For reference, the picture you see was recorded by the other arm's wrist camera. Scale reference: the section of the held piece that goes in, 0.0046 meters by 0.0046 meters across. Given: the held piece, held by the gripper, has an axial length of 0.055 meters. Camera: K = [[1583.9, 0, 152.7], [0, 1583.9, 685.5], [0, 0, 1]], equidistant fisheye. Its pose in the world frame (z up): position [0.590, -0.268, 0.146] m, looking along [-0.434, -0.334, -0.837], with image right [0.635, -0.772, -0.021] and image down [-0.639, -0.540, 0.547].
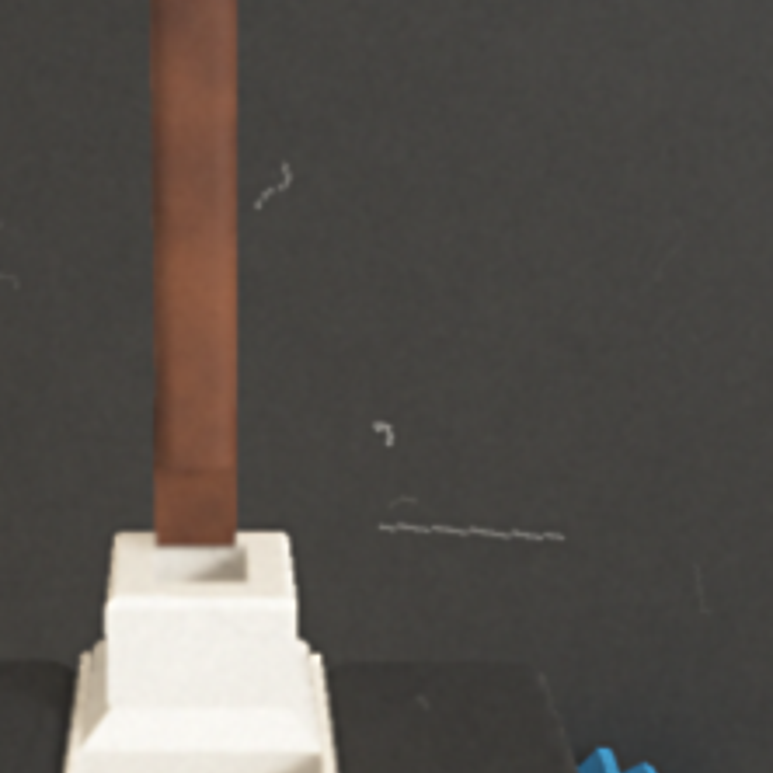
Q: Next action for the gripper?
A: Shift the held piece 4.0 mm toward the viewer. Then push it straight in.

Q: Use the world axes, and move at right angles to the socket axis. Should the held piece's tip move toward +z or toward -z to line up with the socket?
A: +z

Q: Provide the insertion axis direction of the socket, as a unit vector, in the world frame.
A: [-0.76, -0.64, 0.09]

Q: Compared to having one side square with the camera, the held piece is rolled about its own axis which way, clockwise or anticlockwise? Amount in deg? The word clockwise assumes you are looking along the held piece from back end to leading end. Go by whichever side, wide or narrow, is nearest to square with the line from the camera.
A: 0.3° clockwise

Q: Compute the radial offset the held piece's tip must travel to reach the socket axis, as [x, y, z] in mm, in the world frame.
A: [0.5, 0.0, 4.0]
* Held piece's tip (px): (195, 533)
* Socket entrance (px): (201, 563)
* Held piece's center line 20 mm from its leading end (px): (194, 189)
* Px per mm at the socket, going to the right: 18.1

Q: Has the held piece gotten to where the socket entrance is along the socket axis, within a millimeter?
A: Yes
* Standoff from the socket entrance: 0.2 mm
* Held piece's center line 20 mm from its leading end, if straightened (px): (195, 189)
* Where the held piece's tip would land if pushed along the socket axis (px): (195, 535)
